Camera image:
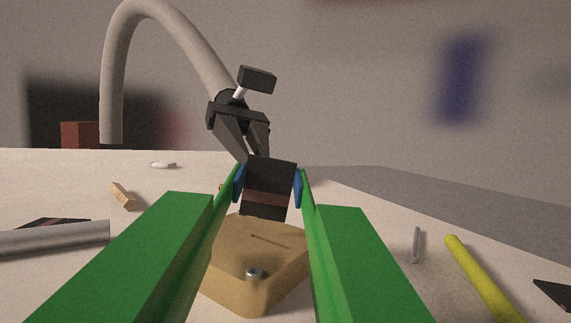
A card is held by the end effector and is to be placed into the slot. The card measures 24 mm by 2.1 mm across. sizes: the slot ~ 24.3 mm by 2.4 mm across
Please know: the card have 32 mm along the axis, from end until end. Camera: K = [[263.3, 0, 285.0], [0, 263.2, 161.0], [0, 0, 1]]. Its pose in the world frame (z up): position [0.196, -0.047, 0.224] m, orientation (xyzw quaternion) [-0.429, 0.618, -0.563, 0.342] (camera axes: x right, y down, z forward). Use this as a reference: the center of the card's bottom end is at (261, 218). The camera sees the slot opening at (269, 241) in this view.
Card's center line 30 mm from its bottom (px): (272, 162)
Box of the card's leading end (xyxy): [238, 213, 284, 223]
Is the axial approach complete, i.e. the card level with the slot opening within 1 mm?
No
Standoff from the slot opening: 10.9 mm
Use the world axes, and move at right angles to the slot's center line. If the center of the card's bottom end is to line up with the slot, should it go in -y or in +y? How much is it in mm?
-y, 2.9 mm
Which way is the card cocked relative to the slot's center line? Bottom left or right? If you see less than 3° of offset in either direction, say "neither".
Left
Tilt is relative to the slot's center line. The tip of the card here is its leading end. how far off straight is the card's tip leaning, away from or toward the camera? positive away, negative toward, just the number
+5°
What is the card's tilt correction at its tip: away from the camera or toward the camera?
The tip needs 5° toward the camera.
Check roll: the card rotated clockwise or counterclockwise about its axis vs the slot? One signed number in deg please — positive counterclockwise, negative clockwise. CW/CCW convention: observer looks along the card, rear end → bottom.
35
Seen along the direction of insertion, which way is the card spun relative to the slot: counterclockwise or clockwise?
It's spun counterclockwise.
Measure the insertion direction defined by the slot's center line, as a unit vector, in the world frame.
[0.00, 0.00, -1.00]
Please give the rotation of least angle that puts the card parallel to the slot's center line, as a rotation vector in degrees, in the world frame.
[-5, 8, 0]
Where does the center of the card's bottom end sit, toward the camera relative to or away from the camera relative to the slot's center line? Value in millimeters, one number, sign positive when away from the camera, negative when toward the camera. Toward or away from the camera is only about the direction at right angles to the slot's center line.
3.6
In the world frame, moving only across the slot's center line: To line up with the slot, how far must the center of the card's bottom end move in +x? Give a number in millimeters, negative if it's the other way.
-4.9
